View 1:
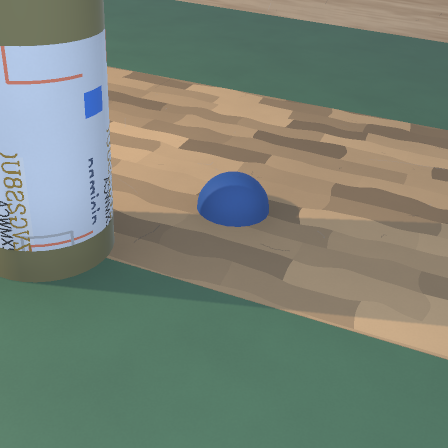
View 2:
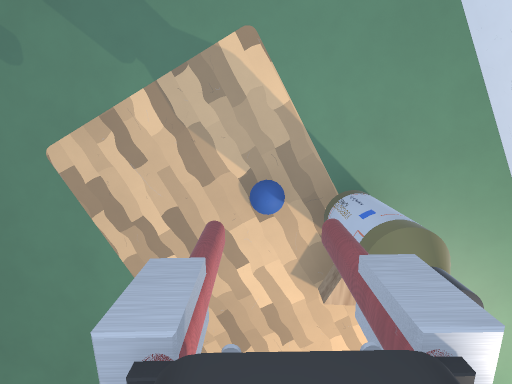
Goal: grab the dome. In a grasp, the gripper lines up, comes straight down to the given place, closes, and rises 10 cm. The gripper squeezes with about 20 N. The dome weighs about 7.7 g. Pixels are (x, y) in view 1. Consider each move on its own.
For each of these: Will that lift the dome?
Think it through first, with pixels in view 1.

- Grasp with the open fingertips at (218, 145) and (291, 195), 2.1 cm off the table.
Way in: clear.
Between the pads: nothing. They close 0.3 cm short of it.
Answer: No

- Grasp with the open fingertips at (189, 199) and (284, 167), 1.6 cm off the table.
Way in: clear.
The fingers overlap it by 0.3 cm from their tips.
They meet a corner or a slope.
That's too steep for friction to hold.
Answer: No
